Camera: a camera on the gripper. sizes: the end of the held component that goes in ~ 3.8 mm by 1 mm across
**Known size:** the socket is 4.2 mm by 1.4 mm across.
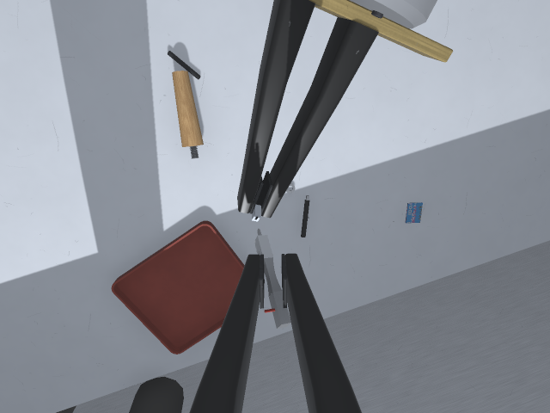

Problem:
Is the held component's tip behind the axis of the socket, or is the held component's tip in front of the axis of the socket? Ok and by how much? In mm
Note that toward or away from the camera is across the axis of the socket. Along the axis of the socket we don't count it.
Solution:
Behind, 1 mm
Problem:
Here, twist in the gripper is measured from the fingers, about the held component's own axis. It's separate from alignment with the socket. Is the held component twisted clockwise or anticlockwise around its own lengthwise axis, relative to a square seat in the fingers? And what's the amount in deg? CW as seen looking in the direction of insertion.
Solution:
Hard to tell from this view: probably between 34.0 degrees clockwise and 34.0 degrees anticlockwise. I'd look again from closer, or from another side.
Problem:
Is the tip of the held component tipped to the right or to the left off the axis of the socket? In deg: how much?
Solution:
Left, 13.6 degrees
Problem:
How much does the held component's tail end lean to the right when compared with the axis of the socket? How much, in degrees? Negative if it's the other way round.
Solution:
13.6
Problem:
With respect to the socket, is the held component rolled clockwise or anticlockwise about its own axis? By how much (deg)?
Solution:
Can't tell exactly from this view: somewhere between 38.0 degrees clockwise and 30.0 degrees anticlockwise. A closer look or another angle would help.
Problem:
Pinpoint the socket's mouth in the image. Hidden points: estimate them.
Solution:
(256, 218)
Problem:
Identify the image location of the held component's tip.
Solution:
(258, 229)
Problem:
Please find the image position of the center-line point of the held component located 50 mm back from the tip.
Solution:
(280, 313)
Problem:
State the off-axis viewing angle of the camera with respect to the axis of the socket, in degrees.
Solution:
57.3 degrees
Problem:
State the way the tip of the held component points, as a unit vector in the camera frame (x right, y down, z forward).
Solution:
[-0.25, -0.80, 0.54]
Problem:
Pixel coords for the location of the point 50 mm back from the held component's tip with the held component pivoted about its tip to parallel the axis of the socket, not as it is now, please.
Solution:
(257, 316)
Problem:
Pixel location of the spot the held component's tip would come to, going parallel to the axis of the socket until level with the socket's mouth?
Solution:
(258, 219)
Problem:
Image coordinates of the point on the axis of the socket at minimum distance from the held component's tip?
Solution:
(256, 228)
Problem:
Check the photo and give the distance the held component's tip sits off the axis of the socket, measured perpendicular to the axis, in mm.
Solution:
2 mm
